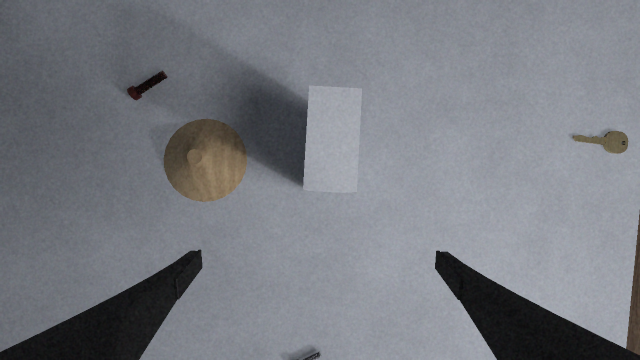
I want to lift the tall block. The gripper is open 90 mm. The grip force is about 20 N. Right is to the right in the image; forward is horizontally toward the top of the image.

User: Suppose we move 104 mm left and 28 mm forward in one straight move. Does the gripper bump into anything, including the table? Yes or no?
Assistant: No
